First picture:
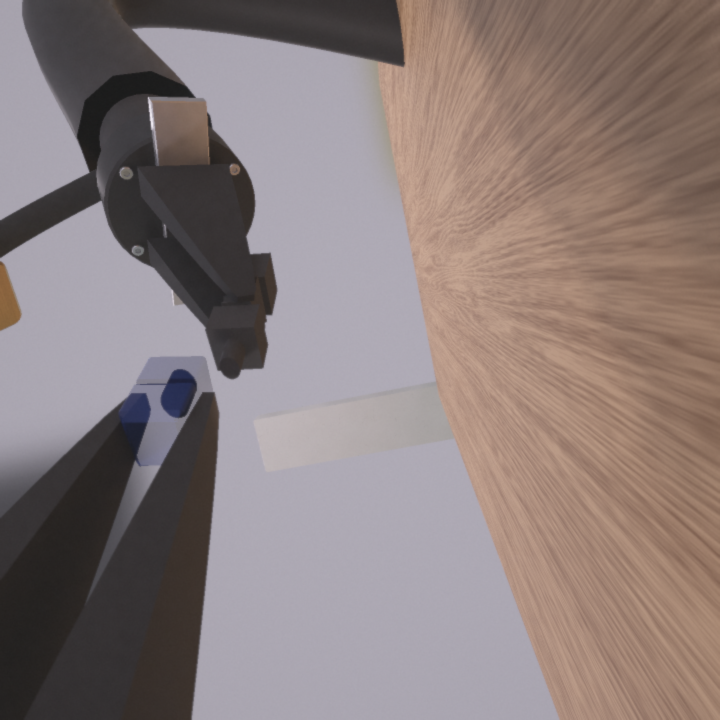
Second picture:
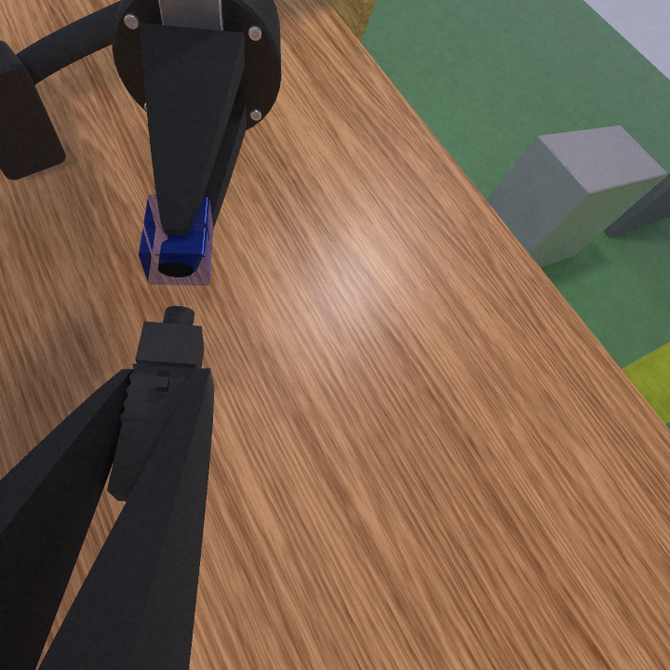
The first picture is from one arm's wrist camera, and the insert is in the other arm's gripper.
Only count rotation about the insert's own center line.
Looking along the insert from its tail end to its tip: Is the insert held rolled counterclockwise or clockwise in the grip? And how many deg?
clockwise, 11°
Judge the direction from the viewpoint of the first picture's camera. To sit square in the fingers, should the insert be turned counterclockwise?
no
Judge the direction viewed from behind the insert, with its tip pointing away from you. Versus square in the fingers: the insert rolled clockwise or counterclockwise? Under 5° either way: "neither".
clockwise
